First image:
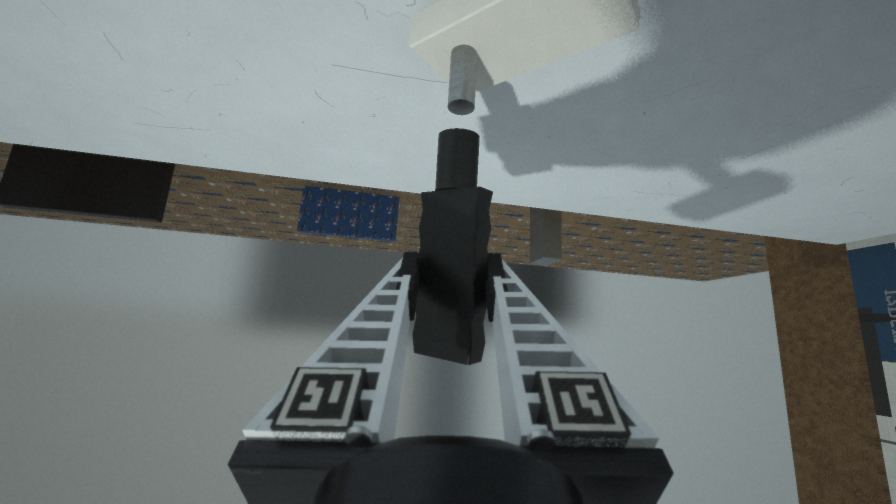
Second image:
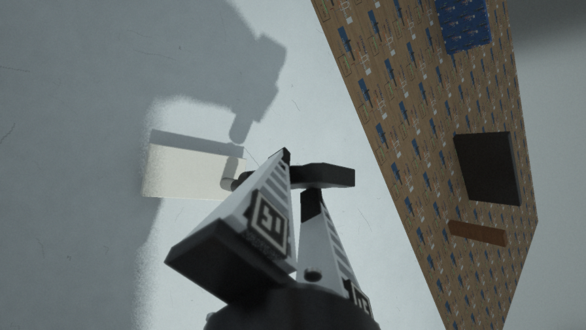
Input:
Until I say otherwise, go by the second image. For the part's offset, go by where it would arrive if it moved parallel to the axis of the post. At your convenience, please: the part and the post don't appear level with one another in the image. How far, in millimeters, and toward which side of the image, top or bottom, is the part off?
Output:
Toward the top, 4.8 mm

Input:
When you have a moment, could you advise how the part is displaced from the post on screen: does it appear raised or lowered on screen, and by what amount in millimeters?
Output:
Raised, 4.8 mm

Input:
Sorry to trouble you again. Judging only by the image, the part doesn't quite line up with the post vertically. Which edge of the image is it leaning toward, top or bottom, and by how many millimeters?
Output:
Top, 4.8 mm

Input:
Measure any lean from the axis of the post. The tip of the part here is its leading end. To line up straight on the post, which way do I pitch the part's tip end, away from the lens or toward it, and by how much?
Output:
Away from the lens, 5°

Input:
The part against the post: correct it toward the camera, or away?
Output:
toward the camera

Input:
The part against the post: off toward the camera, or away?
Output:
away

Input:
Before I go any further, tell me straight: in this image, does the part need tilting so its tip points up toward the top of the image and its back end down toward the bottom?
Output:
Yes

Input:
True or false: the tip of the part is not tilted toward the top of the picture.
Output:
True

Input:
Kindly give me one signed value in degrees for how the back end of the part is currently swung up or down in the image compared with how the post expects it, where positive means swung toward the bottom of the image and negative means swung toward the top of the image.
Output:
-9°
